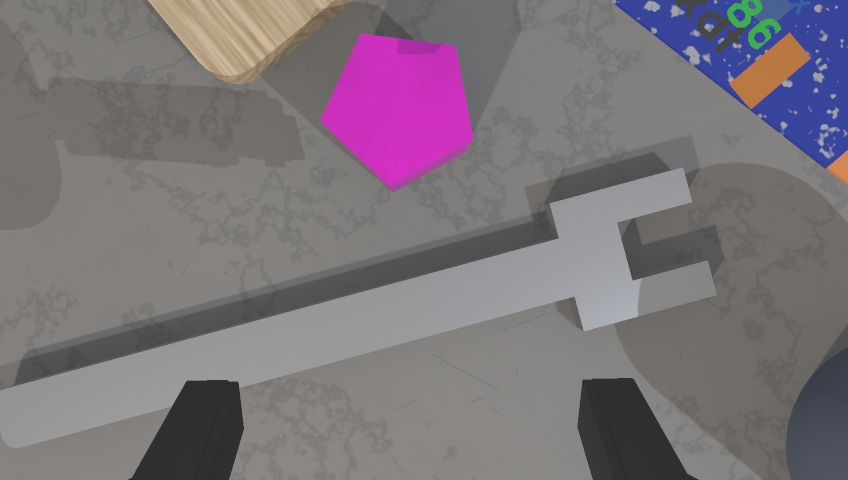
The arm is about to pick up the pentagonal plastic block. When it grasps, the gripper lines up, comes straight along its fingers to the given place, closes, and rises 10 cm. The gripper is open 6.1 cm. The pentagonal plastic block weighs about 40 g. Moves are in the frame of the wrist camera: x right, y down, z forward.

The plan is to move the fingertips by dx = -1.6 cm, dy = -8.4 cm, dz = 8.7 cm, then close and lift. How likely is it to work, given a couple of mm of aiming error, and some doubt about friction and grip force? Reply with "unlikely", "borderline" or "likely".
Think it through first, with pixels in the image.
Open fingertips: (255, 51) and (465, 52)
Their height above the table: 2.6 cm
Way in: clear.
The fingers overlap it by 1.4 cm from their tips.
Width at the pads: 3.2 cm
Once gripped, the pads press on it about 20° from head-on.
Weight: about 40 g
Center of mass: (400, 114)
The pads can hold that.
Answer: likely
